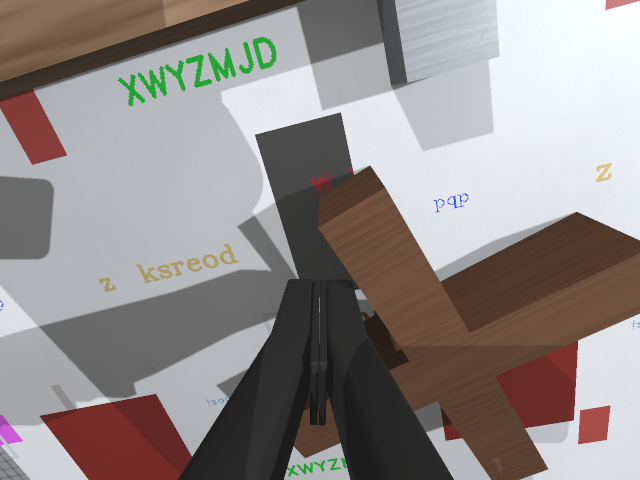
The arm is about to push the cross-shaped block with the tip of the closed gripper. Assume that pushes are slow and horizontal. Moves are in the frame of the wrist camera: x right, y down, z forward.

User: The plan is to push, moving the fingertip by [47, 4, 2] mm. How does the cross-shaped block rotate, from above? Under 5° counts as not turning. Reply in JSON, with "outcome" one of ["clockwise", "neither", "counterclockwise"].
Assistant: {"outcome": "clockwise"}
